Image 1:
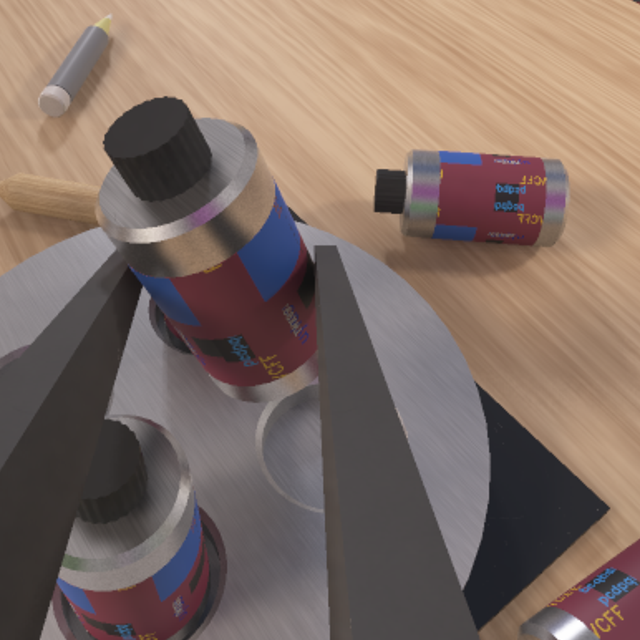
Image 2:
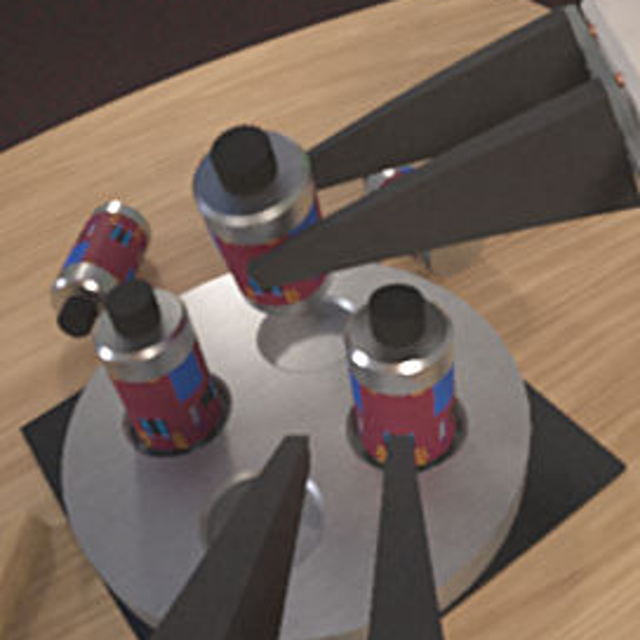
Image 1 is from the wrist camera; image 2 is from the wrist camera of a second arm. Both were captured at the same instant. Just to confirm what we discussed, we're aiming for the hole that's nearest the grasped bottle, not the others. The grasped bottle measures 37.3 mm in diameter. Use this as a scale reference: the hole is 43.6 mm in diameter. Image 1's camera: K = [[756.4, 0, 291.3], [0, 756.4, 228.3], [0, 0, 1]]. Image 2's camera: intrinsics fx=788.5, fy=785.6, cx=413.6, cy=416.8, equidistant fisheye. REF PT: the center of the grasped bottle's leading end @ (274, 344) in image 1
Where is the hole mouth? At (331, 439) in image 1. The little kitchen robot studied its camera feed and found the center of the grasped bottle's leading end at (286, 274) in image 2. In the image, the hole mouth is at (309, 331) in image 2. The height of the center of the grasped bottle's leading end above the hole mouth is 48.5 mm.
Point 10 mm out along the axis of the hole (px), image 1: (332, 422)
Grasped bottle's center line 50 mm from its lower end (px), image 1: (199, 216)
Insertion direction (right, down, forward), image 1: [0.00, 0.70, 0.71]
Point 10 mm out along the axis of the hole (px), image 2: (306, 315)
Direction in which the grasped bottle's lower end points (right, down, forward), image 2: [0.04, 0.33, 0.94]
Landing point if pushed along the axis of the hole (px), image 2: (305, 360)
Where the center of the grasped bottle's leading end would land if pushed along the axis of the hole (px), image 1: (277, 436)

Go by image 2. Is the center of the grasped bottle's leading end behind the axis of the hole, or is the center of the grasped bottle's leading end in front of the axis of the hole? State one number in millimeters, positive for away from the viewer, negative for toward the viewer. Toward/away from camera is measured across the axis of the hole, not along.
-16.3

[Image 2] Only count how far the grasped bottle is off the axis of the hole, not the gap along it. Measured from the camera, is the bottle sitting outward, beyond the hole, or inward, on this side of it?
Inward

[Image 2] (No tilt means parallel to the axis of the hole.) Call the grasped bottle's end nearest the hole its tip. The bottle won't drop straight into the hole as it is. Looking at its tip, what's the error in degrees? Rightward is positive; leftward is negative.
+4°

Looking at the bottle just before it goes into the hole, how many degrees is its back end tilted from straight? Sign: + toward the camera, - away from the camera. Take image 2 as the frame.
+18°
